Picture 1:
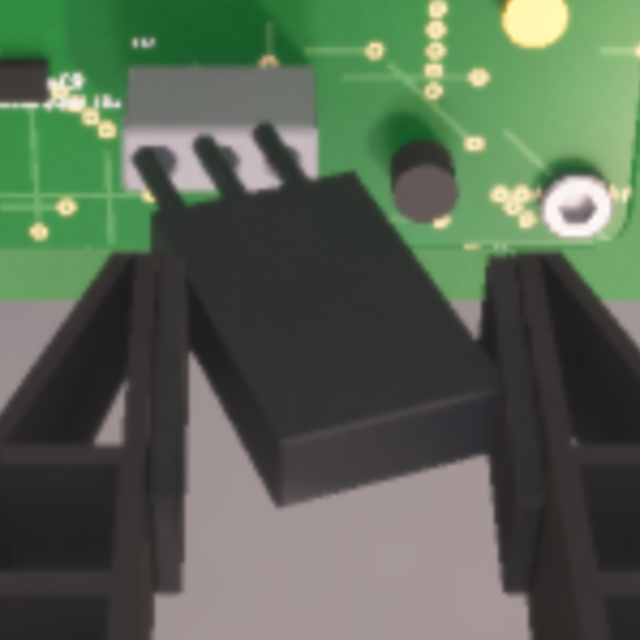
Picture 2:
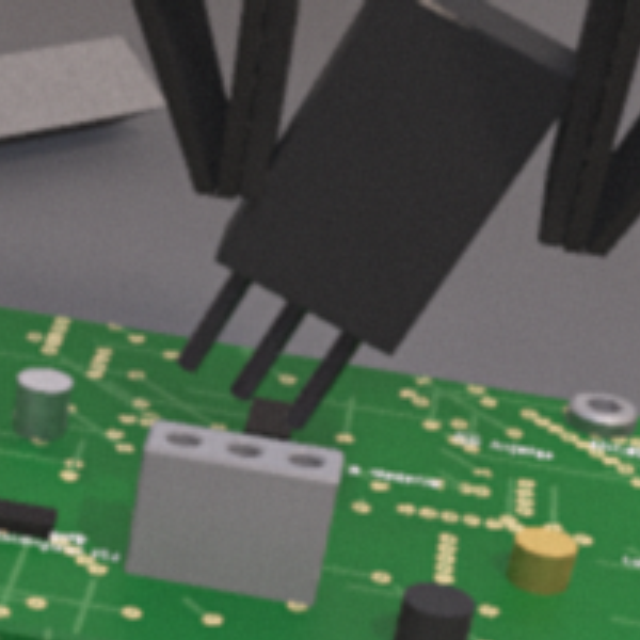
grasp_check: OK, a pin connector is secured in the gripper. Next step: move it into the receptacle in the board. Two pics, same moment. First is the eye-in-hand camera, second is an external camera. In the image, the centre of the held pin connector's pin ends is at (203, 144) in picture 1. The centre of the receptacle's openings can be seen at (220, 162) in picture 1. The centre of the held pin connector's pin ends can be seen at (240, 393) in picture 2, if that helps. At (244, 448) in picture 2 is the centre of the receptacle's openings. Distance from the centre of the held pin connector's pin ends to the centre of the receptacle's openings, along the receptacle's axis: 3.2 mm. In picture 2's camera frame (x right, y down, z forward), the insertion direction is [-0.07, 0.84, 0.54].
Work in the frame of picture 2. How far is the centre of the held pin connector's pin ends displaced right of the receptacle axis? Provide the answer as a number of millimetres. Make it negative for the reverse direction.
-1.1
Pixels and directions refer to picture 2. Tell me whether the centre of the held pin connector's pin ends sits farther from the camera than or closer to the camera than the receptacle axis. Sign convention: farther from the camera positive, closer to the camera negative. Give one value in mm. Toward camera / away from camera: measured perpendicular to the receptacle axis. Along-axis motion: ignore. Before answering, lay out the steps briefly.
Picture 2: tip at (240, 393), receptacle at (244, 448)
Picture 1: tip at (203, 144), receptacle at (220, 162)
Let g be the gap along the axis, d the offset away from picture 2's camera, and s the offset to the right in picture 2
s ≈ -1.1 mm
In picture 2 it looks 4.4 mm out along the axis: 0.91 g + 0.41 d = 4.4
In picture 1 it looks -1.4 mm out along the axis: 0.48 g - 0.87 d - 0.06 s = -1.4
Solving: g = 3.3 mm, d = 3.5 mm
Answer: 3.5
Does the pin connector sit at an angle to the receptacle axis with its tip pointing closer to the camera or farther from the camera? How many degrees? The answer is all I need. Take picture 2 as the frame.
farther, 8°
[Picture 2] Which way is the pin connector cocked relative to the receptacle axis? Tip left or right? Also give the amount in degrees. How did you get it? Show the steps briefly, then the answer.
Tip at (240, 393)
30 mm back along its center line: (434, 97)
If it were straight, that would be at (303, 37)
The difference has a component of 139.9 px right
At about 13.26 px/mm, that's 139.9 / 13.26 = 10.6 mm
Its tail end leans asin(10.6 / 30) = 21° that way, so its tip points left
Answer: left, 21°
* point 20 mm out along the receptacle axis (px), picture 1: (216, 293)
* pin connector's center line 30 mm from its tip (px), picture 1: (351, 379)
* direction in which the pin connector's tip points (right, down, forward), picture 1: [-0.36, -0.56, 0.75]
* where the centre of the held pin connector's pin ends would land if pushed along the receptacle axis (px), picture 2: (234, 429)
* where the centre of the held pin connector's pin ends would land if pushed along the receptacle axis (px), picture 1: (204, 125)
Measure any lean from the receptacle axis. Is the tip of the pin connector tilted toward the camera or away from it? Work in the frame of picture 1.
toward
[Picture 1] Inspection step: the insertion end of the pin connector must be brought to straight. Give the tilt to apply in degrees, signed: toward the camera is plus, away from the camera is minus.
-6°
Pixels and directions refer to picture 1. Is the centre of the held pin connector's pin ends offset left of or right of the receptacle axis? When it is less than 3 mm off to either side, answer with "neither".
neither
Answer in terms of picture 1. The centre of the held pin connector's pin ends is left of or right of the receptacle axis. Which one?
left
